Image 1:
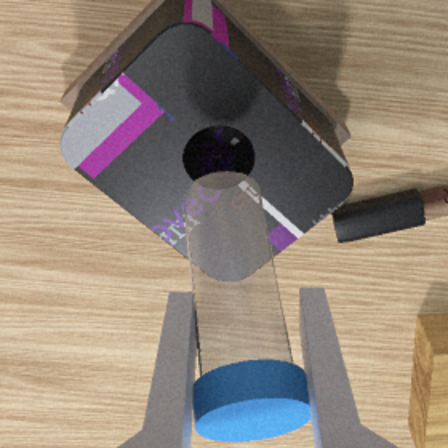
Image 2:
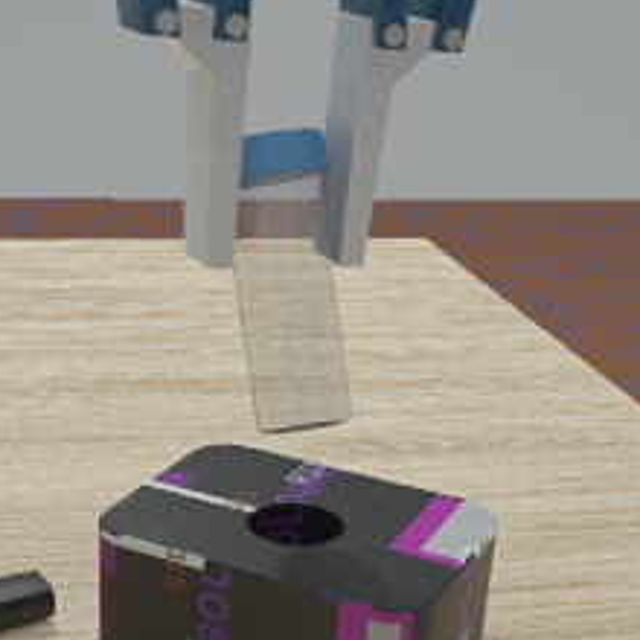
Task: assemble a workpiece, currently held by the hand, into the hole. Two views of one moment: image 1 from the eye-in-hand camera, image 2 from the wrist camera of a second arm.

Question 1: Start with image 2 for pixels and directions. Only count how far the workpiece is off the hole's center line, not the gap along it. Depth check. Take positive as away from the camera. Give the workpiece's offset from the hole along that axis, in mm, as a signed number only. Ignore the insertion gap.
-2

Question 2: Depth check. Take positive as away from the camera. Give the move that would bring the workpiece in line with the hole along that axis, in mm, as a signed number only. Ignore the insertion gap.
+2

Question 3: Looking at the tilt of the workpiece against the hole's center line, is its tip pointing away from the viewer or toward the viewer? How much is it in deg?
Toward, 17°

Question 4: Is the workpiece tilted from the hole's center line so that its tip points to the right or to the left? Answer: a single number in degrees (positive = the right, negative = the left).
12

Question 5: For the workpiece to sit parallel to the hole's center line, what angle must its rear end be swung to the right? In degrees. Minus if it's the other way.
12
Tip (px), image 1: [221, 194]
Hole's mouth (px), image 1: [218, 158]
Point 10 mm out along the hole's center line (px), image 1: [219, 173]
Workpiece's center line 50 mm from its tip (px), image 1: [244, 351]
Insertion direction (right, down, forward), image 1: [-0.02, -0.50, 0.87]
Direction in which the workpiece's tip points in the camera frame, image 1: [-0.11, -0.76, 0.64]
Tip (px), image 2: [305, 426]
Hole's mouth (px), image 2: [295, 523]
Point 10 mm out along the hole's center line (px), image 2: [297, 487]
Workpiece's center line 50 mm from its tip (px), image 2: [274, 215]
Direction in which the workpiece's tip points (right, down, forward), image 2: [0.15, 0.98, 0.11]
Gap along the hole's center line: 27 mm
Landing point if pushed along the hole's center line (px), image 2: [298, 527]
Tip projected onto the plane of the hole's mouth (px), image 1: [218, 152]
